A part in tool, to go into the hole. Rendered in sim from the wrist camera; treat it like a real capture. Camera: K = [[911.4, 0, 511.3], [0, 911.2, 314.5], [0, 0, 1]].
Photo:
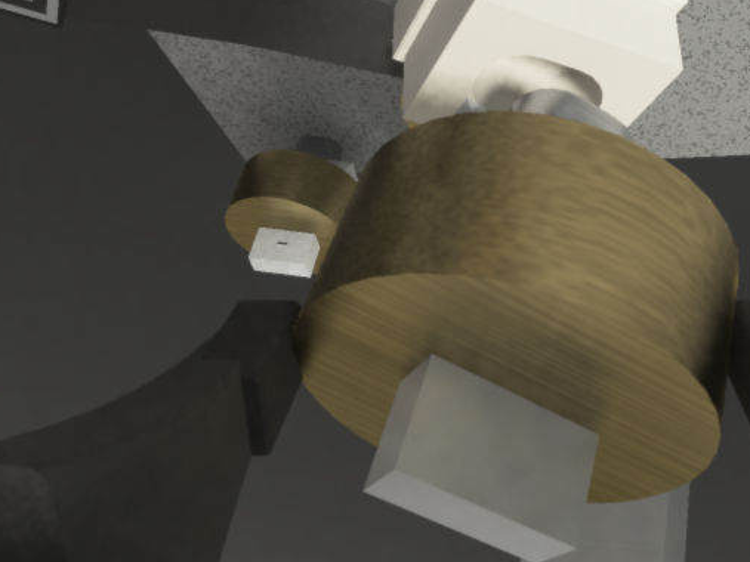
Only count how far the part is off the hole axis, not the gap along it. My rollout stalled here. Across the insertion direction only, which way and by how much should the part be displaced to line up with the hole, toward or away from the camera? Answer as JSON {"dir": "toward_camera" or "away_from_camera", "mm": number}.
{"dir": "away_from_camera", "mm": 2.3}
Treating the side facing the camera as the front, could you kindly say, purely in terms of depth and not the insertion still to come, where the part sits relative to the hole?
In front of it
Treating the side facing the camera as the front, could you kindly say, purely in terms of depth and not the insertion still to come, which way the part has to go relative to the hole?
Toward the back
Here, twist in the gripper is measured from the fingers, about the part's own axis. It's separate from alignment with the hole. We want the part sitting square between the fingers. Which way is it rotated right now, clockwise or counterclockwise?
Right now it's rotated clockwise, by 29°.
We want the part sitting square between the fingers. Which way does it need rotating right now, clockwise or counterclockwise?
It needs rotating counterclockwise, by 29°.
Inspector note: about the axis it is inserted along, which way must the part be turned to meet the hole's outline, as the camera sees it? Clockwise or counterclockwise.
counterclockwise
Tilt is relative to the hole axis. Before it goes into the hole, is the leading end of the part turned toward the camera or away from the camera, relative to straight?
away
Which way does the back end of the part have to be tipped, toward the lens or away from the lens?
Away from the lens
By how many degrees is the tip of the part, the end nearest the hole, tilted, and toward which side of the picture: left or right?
14° to the right
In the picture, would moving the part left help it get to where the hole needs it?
Yes
